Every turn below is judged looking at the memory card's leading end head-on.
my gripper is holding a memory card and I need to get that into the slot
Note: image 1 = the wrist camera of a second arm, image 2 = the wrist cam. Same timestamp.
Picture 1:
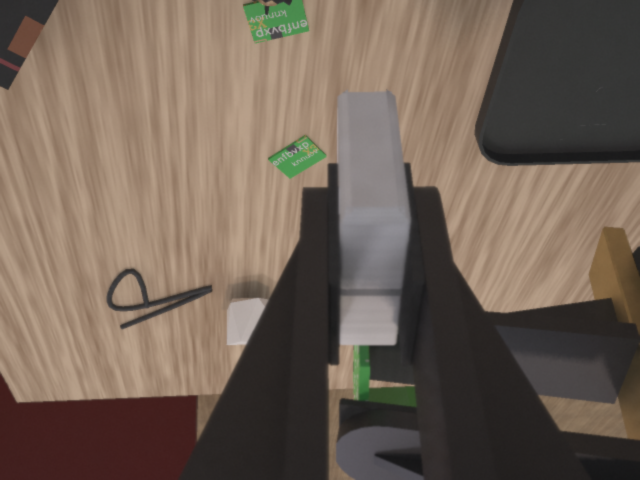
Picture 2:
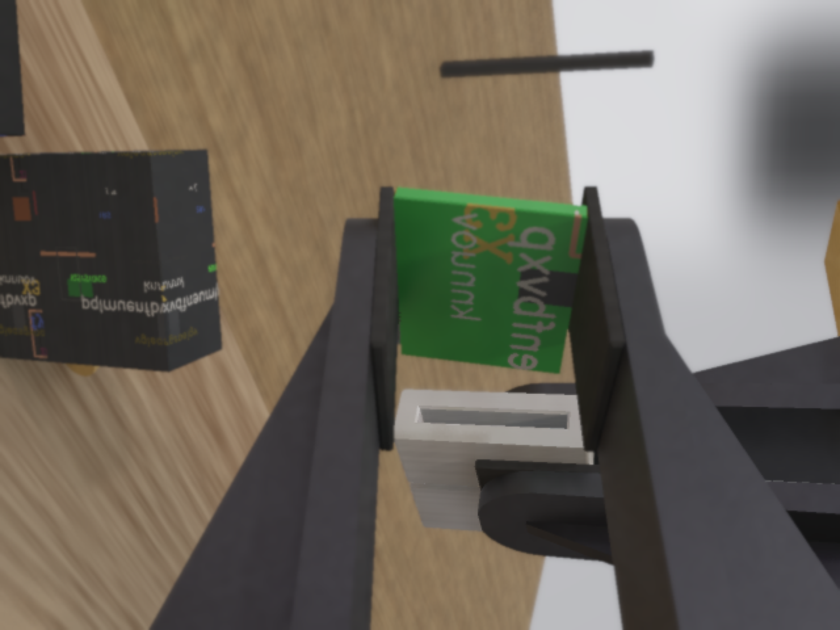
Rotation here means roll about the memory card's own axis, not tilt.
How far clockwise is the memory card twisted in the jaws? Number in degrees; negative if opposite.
-9
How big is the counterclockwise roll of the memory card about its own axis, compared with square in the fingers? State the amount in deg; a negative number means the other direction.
9
